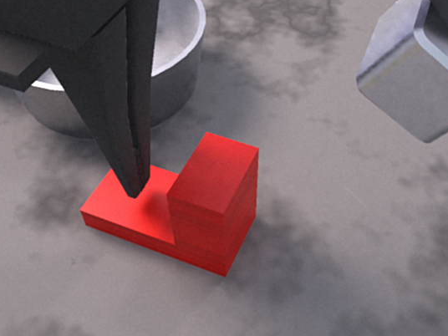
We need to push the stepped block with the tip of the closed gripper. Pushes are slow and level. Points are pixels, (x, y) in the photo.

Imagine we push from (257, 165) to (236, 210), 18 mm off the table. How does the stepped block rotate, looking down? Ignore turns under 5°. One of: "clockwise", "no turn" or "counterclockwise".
clockwise
